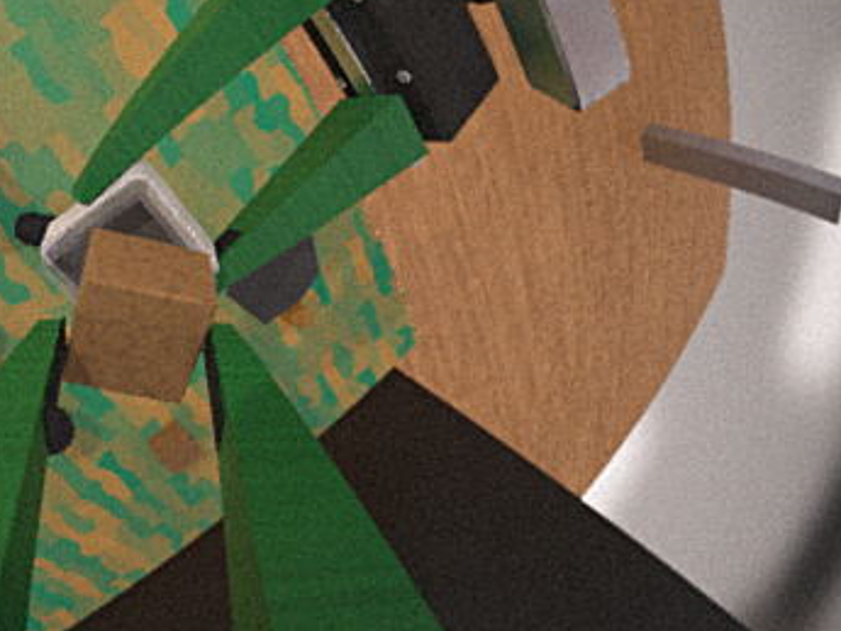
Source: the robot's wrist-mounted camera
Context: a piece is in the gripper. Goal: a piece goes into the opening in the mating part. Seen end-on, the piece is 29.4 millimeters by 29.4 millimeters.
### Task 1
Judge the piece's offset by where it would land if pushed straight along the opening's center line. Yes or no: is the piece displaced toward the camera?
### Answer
Yes
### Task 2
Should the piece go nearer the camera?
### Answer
No
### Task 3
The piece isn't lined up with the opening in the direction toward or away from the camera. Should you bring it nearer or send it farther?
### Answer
Farther
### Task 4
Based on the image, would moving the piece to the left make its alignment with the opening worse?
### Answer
No
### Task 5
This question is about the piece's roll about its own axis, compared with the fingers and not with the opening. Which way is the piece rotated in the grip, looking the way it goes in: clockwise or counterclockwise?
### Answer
clockwise
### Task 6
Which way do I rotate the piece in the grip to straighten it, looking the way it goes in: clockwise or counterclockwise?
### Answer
counterclockwise
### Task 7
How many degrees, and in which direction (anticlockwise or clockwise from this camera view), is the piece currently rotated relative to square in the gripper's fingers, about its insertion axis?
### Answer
12°, clockwise
